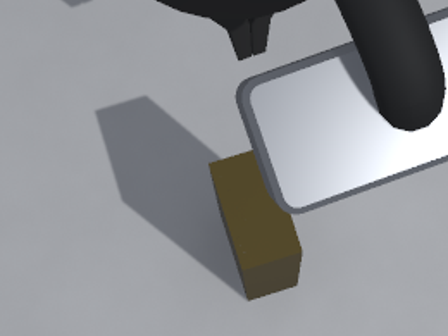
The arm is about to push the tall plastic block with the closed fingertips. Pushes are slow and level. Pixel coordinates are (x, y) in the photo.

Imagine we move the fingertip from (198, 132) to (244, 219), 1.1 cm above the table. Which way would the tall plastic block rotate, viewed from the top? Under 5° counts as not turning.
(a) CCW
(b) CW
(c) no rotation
c
